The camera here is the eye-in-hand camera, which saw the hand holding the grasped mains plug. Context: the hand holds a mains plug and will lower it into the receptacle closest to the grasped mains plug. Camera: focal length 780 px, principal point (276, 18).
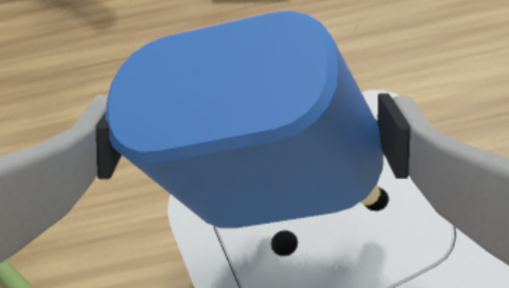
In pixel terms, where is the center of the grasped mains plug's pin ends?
(315, 202)
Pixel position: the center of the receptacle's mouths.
(330, 220)
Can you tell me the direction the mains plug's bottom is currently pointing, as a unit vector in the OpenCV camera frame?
[0.32, 0.52, 0.79]
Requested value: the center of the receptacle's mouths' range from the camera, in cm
15.0 cm
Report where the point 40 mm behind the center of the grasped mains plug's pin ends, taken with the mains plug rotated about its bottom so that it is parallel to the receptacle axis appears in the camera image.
(292, 71)
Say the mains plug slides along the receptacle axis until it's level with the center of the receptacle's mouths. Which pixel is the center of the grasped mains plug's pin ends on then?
(319, 224)
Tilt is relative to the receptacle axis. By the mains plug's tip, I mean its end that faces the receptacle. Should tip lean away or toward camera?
toward
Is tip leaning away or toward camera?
away
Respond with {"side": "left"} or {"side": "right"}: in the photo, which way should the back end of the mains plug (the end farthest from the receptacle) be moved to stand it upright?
{"side": "right"}
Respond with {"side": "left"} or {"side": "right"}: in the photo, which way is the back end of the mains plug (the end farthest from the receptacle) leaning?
{"side": "left"}
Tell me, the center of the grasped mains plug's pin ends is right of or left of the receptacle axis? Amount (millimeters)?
left, 2.2 mm
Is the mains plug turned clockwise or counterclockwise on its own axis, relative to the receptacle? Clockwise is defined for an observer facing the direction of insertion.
clockwise
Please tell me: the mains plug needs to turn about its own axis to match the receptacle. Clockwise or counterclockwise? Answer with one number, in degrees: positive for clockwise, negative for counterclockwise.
-23
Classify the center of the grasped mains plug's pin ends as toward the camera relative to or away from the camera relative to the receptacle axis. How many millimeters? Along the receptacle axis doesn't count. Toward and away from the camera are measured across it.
toward, 0.4 mm
